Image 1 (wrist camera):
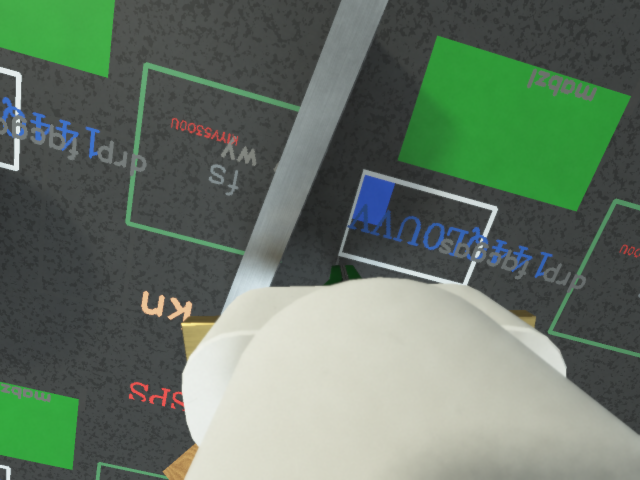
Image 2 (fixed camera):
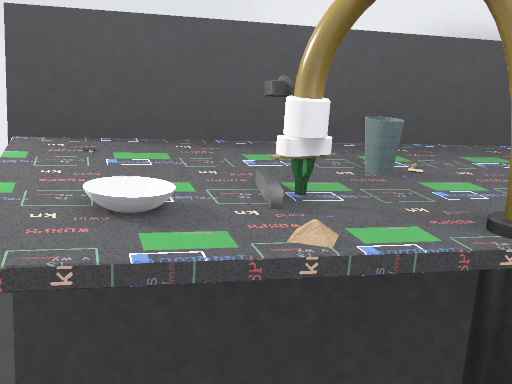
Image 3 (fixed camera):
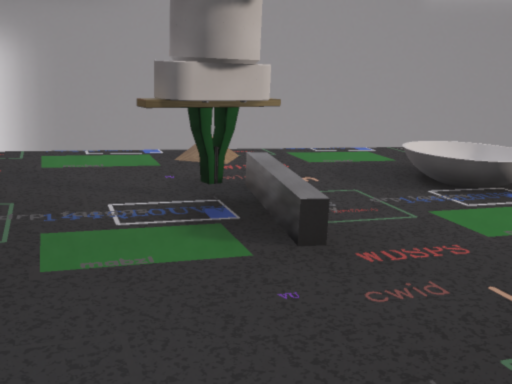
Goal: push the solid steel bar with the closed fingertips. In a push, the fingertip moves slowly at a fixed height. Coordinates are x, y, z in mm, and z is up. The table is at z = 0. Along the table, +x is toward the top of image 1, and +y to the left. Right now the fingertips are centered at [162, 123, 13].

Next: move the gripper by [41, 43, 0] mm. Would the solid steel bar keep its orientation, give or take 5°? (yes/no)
no
